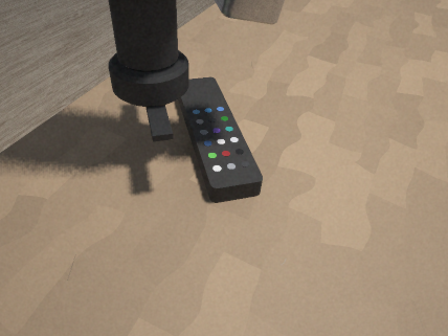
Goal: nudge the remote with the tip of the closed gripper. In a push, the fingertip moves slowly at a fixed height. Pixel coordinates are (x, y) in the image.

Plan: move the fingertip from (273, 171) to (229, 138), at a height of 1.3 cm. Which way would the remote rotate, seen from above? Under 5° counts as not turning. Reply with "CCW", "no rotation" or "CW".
CW
